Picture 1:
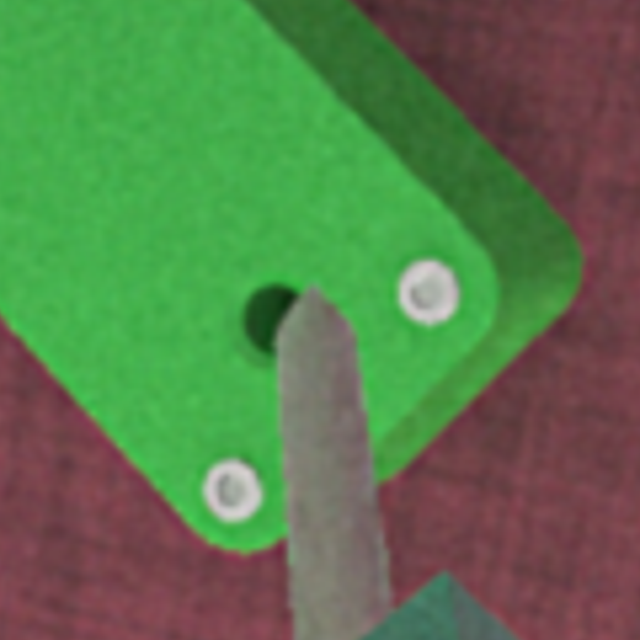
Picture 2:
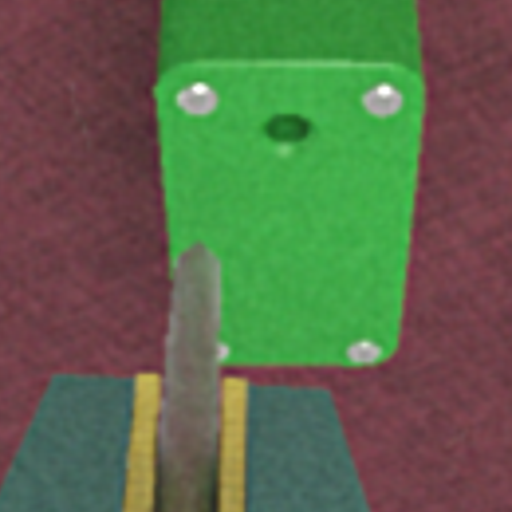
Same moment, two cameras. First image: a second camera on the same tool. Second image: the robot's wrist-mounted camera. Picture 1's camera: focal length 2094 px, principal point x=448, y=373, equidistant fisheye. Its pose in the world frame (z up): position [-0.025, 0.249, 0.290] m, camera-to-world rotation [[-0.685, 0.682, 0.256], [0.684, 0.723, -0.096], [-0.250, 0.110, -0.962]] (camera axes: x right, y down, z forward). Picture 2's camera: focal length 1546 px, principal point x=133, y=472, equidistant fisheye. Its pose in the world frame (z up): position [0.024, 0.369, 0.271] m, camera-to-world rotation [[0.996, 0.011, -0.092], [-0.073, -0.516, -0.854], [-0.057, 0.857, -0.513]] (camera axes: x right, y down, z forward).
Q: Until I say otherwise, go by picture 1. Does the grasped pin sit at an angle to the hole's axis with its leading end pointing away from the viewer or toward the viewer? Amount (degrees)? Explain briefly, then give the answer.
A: Leading end at x=311, y=289
30 mm back along its center line: x=333, y=516
If it were straight, that would be at x=145, y=327
The difference has a component of 111.6 px toward the viewer
At about 16.34 px/mm, that's 111.6 / 16.34 = 6.8 mm
Its rear end leans asin(6.8 / 30) = 13° that way, so its leading end points away from the viewer
Final answer: 13° away

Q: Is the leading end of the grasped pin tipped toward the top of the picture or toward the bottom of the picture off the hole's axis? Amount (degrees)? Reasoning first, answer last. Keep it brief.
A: Leading end at x=311, y=289
30 mm back along its center line: x=333, y=516
If it were straight, that would be at x=145, y=327
The difference has a component of 229.8 px toward the bottom of the picture
At about 17.56 px/mm, that's 229.8 / 17.56 = 13.1 mm
Its rear end leans asin(13.1 / 30) = 26° that way, so its leading end points toward the top of the picture
Final answer: 26° up

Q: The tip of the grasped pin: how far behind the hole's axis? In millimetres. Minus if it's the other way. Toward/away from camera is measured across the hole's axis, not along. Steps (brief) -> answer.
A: Picture 1: leading end at x=311, y=289, hole at x=271, y=321
Picture 2: leading end at x=198, y=244, hole at x=287, y=134
Let g be the gap along the axis, d the offset away from picture 1's camera, and s the offset downward in picture 1
s ≈ -1.6 mm
In picture 1 it looks -3.2 mm out along the axis: 0.34 g + 0.94 d + 0.01 s = -3.2
In picture 2 it looks 13.2 mm out along the axis: 0.72 g + 0.36 d - 0.59 s = 13.2
Solving: g = 22.8 mm, d = -11.7 mm
Final answer: -11.7
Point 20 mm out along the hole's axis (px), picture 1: x=181, y=344
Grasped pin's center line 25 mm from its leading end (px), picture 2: x=194, y=328
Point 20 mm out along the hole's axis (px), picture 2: x=288, y=250
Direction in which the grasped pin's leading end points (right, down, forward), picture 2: [0.06, -0.49, 0.87]
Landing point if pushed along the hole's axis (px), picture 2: x=204, y=110
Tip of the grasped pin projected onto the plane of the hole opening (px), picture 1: x=399, y=269
